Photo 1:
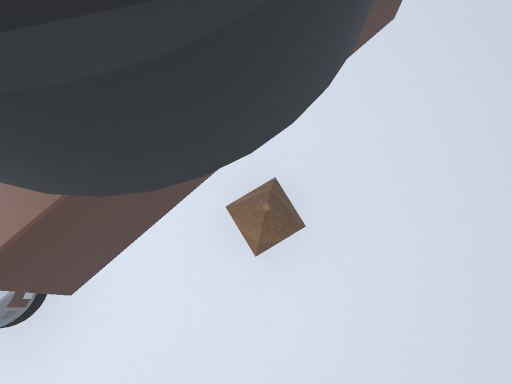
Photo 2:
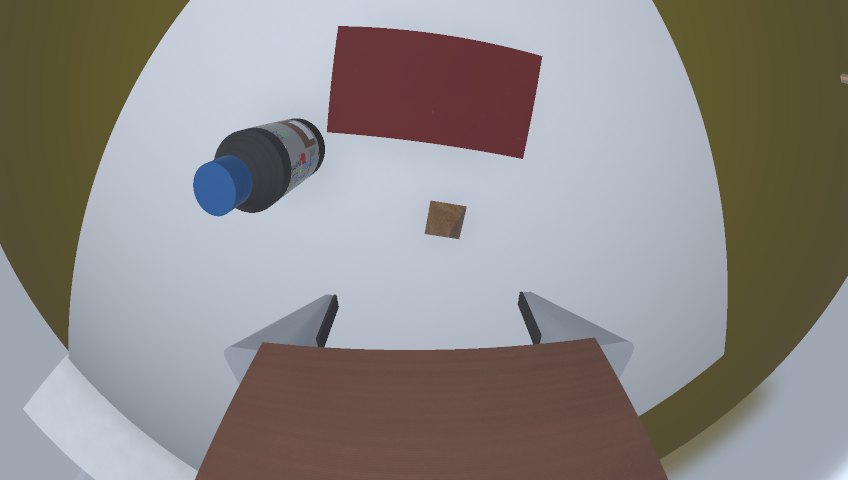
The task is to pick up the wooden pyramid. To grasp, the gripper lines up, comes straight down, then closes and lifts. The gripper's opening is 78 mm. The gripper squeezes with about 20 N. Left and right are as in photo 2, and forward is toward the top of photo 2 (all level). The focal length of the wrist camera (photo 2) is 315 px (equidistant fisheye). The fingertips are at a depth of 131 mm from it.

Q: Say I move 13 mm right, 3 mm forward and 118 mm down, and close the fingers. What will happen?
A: The fingers miss it, and close on air.

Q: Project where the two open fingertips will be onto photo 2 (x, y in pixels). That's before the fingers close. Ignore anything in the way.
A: (391, 204) and (494, 202)

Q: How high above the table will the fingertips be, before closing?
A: 17 mm

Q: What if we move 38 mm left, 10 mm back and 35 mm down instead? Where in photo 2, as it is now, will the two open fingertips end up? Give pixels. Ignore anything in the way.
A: (291, 275) and (428, 276)

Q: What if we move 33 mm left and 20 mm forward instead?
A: (260, 258) and (443, 257)
